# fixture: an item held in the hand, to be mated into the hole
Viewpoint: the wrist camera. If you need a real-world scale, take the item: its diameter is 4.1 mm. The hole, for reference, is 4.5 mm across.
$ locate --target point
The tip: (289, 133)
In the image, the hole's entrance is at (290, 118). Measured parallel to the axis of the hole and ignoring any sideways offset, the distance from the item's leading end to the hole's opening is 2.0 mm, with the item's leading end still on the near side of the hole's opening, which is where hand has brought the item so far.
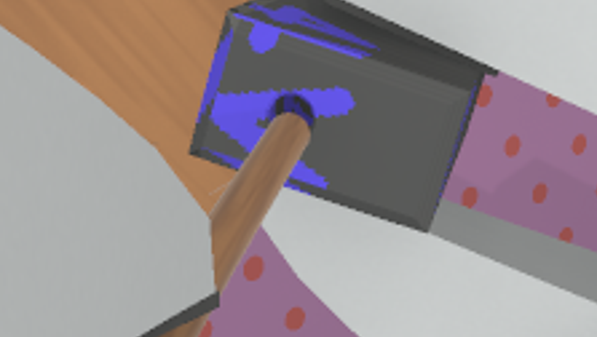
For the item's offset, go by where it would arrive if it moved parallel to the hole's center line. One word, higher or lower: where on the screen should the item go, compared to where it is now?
higher
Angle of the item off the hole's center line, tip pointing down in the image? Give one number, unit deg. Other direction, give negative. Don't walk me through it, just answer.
-8
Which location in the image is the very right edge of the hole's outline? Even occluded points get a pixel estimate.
(312, 117)
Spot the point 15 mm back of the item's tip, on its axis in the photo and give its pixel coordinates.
(252, 192)
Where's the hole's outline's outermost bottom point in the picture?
(292, 140)
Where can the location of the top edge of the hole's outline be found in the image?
(288, 95)
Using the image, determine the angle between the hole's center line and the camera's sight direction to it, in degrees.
16
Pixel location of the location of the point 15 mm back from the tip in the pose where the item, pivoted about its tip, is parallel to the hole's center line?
(254, 167)
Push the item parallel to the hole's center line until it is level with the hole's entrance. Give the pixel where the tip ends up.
(293, 129)
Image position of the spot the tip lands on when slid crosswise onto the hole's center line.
(286, 121)
